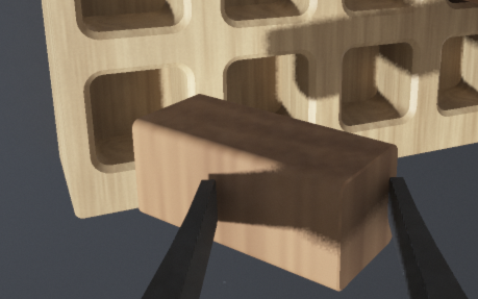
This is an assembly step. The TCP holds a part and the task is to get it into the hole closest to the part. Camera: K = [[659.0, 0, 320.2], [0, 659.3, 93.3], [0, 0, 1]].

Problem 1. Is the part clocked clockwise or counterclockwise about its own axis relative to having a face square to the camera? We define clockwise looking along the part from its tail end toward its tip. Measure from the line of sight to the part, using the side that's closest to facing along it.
Counterclockwise

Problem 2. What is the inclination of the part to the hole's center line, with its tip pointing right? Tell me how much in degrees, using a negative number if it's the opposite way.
-32

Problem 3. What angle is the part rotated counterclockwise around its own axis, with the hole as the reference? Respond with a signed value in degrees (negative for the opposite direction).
1

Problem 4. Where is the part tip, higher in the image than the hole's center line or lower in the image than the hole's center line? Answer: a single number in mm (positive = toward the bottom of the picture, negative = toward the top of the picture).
-4.1

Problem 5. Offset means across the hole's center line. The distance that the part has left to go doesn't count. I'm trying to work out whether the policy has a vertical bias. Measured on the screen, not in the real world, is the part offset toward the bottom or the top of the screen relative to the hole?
Top

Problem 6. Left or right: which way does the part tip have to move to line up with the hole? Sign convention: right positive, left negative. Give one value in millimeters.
0.3

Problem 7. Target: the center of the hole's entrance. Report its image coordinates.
[143, 118]

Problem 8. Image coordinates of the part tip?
[171, 150]

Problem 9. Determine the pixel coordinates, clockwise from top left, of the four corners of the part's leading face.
[131, 121], [201, 93], [205, 175], [139, 212]

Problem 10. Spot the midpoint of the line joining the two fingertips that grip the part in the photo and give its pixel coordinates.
[302, 198]

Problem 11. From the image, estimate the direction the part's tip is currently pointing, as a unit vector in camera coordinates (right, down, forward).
[-0.85, -0.20, 0.50]

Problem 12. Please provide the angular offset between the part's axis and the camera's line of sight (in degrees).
49 degrees

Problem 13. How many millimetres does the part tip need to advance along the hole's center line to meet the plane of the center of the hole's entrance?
37.8 mm

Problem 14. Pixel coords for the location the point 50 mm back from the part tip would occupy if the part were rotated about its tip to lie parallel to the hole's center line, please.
[235, 245]

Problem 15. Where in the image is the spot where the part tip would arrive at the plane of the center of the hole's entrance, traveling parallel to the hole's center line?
[141, 105]

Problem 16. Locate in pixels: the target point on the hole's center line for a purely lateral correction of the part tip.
[173, 165]
